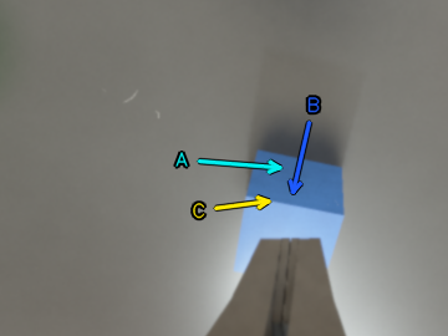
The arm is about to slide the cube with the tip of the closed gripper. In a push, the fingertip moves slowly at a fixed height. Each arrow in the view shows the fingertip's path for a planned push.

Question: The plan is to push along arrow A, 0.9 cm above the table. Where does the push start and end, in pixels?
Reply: From (199, 161) to (279, 167)

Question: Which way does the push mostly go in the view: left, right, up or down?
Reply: right

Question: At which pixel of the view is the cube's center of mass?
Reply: (289, 217)

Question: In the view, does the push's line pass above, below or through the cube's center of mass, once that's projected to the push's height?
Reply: Above it

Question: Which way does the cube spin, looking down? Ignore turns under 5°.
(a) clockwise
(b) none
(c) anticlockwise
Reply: a
